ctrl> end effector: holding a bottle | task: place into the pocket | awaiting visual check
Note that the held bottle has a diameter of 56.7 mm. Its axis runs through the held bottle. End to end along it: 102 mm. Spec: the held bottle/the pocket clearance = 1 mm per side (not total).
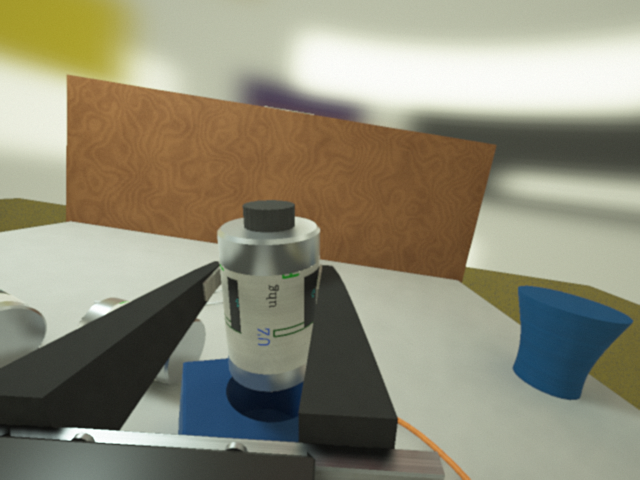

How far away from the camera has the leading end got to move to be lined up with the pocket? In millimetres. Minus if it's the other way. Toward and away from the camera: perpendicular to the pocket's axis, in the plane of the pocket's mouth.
3.8
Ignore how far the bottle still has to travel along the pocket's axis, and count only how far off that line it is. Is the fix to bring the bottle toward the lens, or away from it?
Away from the lens, 3.8 mm.
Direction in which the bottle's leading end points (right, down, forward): [-0.02, 0.95, 0.30]
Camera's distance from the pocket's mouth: 23.2 cm
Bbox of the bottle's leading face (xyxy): [232, 336, 314, 391]
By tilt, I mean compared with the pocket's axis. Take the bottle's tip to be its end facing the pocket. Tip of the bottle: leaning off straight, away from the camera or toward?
Away
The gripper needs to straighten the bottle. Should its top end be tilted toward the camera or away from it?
away
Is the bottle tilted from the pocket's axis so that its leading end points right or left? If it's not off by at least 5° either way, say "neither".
Right
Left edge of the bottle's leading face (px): (233, 360)
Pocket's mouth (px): (271, 388)
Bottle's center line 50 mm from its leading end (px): (272, 290)
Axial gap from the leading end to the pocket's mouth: 23.7 mm
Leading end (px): (274, 360)
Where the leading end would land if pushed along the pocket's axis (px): (269, 392)
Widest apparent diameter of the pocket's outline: 88 px
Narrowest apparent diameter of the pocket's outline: 59 px
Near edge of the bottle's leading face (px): (270, 391)
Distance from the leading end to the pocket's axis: 3.8 mm
